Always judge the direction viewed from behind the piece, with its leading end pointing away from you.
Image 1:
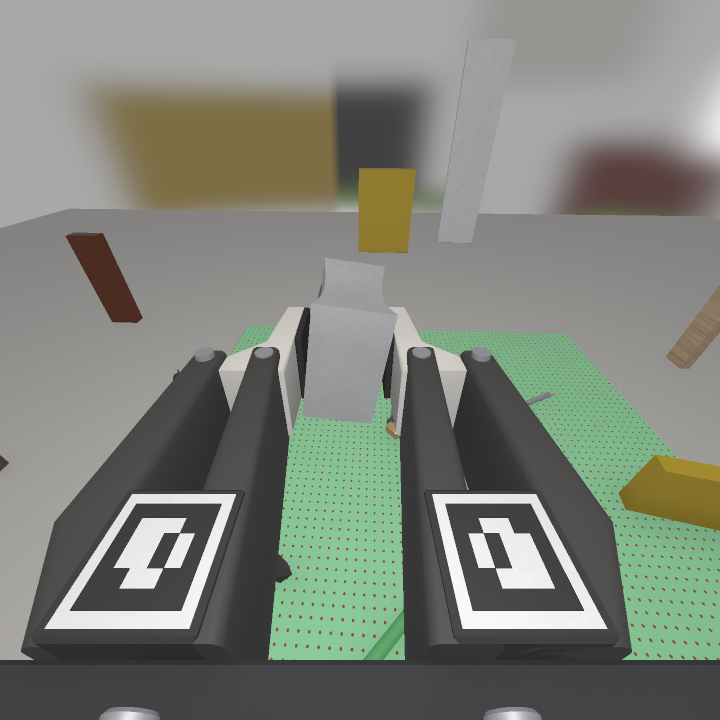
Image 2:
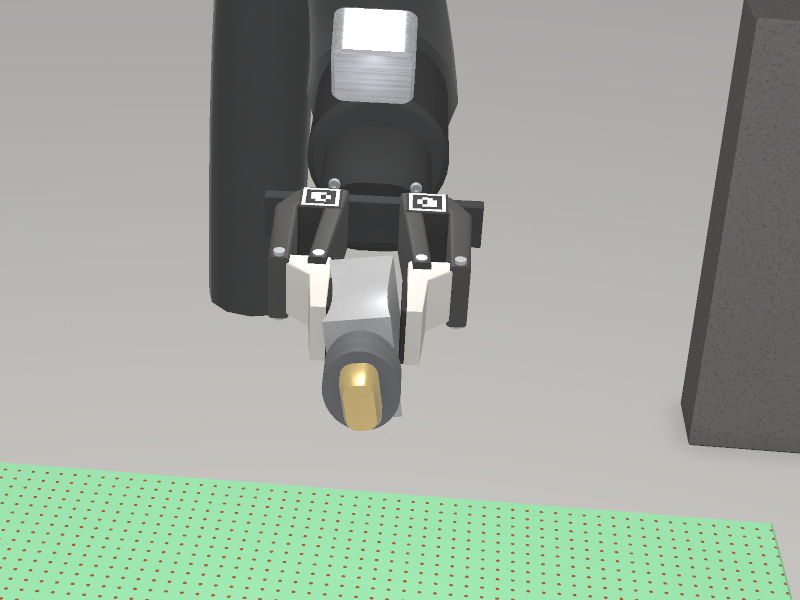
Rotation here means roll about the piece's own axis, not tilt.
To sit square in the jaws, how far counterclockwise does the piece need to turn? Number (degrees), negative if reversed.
8
